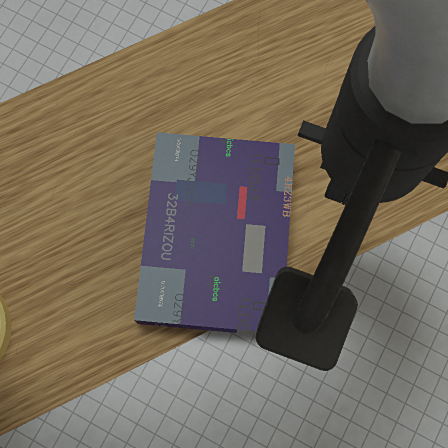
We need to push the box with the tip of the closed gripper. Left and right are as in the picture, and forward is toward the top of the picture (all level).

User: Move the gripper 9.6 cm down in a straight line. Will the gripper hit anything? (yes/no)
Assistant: no
